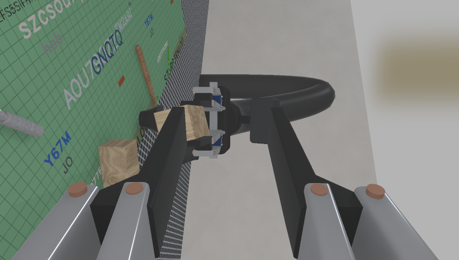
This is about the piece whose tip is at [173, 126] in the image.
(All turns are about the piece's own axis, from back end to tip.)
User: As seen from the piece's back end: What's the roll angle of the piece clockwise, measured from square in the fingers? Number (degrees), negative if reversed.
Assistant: +14
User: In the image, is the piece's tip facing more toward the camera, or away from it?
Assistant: Toward
